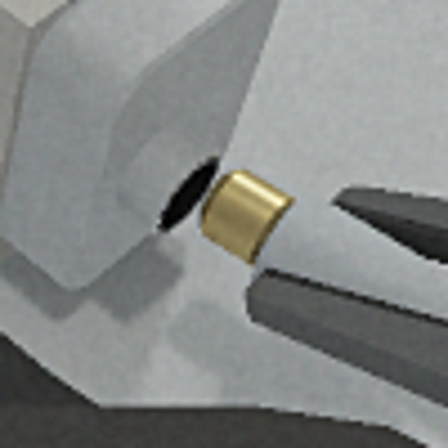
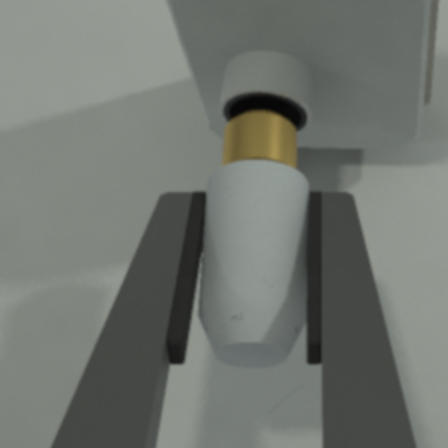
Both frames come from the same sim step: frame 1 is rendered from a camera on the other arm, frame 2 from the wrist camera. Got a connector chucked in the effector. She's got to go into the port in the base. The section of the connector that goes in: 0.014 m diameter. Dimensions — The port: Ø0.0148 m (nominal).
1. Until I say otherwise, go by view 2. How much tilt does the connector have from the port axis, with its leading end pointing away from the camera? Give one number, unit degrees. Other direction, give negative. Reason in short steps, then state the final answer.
If it were straight, the connector would be seen about 59° from end-on
It's seen about 55° from end-on
Its back end leans 59 - 55 = 4° toward the camera, so its leading end points away from the camera
=> 4

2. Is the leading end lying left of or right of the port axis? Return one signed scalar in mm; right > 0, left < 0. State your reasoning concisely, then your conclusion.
Leading end at (260, 125), port at (265, 115)
Gap along the axis ≈ 4.7 mm
Pushed straight in, it lands at (263, 104)
Its miss has a component of 3.2 px left
Scale that way ≈ 5.04 px/mm
Offset = 3.2 / 5.04 = 0.6 mm
=> -0.6

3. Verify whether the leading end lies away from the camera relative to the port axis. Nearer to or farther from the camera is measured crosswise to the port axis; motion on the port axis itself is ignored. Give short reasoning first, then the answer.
View 2: leading end at (260, 125), port at (265, 115)
View 1: leading end at (214, 196), port at (188, 195)
Let g be the gap along the axis, d the offset away from view 2's camera, and s the offset to the right in view 2
s ≈ -0.6 mm
In view 2 it looks 1.9 mm out along the axis: 0.86 g + 0.52 d = 1.9
In view 1 it looks -2.6 mm across the axis (down is positive): 0.74 d - 0.67 s = -2.6
Solving: g = 4.7 mm, d = -4.1 mm
=> no

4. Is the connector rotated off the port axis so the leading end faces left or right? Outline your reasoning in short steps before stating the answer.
Leading end at (260, 125)
30 mm back along its center line: (255, 264)
If it were straight, that would be at (244, 268)
The difference has a component of 10.1 px right
At about 5.63 px/mm, that's 10.1 / 5.63 = 1.8 mm
Its back end leans asin(1.8 / 30) = 3° that way, so its leading end points left
=> left
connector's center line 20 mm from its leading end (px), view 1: (313, 256)
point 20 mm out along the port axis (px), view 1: (278, 263)
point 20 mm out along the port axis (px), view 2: (255, 204)
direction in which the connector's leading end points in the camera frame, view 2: [0.00, -0.85, 0.52]
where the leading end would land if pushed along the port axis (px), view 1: (193, 180)
